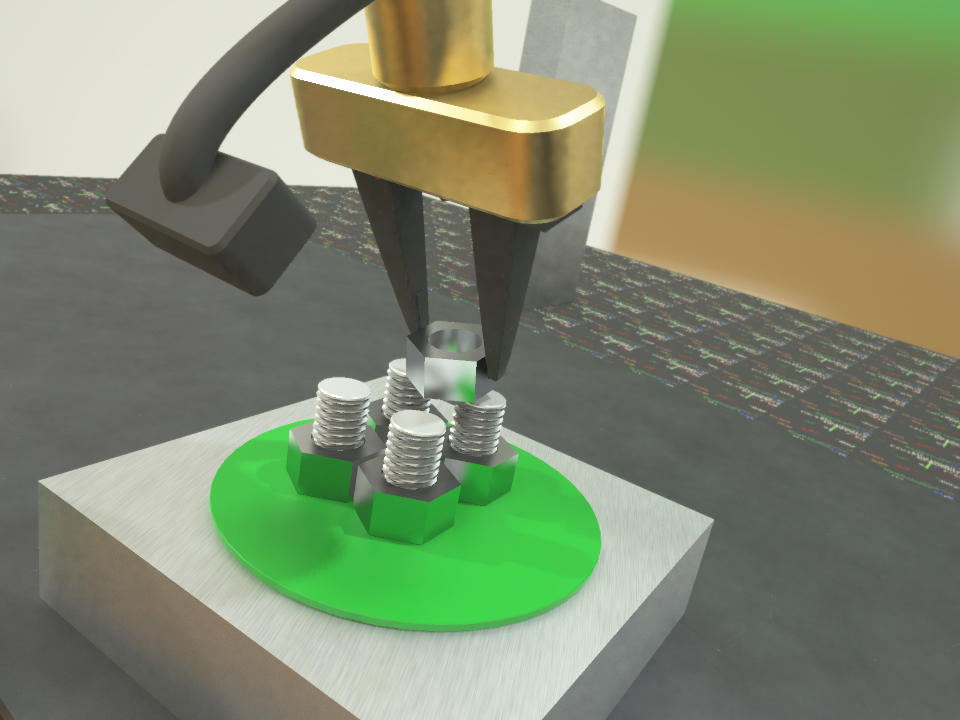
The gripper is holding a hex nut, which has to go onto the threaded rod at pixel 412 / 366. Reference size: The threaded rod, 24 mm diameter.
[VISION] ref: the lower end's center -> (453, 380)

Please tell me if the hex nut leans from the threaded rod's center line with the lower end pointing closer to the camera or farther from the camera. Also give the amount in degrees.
8° farther
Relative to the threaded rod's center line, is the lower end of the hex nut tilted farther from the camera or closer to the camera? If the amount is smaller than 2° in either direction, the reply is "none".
farther
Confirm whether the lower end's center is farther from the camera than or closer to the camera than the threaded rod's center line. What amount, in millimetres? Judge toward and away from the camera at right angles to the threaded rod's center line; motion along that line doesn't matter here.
22 mm closer
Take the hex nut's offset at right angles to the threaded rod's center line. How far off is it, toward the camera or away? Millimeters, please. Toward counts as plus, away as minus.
+22 mm
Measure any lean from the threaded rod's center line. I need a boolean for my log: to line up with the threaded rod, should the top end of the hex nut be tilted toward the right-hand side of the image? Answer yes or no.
yes
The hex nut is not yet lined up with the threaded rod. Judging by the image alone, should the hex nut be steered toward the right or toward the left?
Toward the left
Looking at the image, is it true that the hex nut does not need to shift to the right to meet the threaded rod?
Yes
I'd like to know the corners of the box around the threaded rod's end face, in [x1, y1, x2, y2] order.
[390, 358, 434, 375]
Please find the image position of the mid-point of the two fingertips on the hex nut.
(458, 360)
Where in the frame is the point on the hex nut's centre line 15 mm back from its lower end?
(455, 350)
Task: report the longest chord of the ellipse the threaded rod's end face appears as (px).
44
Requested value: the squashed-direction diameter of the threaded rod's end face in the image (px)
15
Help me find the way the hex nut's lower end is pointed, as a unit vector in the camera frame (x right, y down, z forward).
[-0.05, 0.89, 0.46]
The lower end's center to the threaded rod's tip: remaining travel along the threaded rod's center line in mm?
5 mm
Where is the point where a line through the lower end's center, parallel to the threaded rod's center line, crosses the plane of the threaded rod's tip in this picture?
(451, 390)
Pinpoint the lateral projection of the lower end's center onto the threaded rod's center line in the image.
(414, 356)
